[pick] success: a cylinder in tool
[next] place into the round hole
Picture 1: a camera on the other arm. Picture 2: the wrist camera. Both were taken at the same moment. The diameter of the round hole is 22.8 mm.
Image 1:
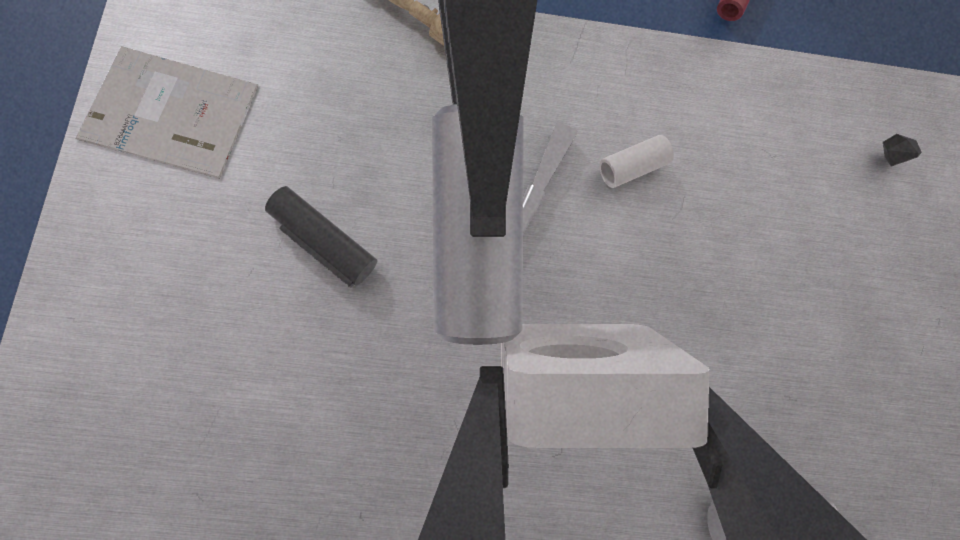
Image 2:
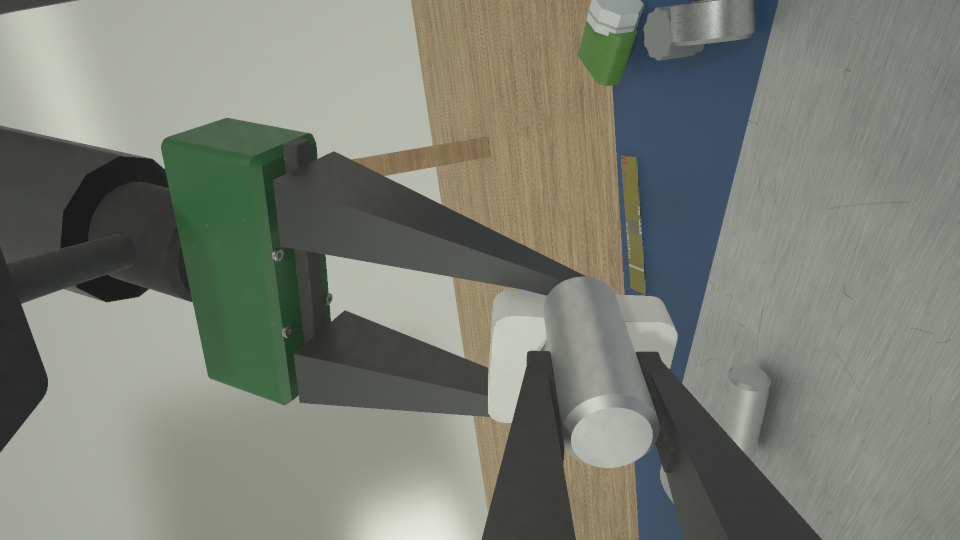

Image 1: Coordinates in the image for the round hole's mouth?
(573, 346)
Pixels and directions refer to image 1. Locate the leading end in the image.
(477, 337)
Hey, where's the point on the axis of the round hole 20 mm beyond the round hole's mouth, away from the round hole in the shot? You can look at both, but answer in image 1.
(574, 266)
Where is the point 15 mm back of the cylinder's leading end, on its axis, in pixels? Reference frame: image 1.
(477, 277)
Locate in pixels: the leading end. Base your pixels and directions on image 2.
(579, 305)
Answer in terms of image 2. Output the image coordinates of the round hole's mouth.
(573, 364)
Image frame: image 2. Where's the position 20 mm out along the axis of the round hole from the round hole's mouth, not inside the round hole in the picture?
(581, 406)
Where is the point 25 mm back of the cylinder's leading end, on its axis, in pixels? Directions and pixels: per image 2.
(591, 355)
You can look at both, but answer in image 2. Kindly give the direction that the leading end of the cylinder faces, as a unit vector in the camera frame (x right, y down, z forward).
[0.01, -0.48, 0.87]
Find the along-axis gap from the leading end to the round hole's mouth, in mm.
2.6
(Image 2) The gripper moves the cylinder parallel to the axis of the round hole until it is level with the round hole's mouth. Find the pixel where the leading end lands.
(578, 300)
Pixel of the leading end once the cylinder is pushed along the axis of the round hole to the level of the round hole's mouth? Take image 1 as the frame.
(477, 347)
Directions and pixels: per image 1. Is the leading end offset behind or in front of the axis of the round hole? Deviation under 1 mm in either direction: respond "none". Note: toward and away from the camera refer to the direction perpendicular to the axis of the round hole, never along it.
In front
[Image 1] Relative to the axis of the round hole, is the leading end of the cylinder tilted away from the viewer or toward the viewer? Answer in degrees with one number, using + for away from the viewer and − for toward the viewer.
0
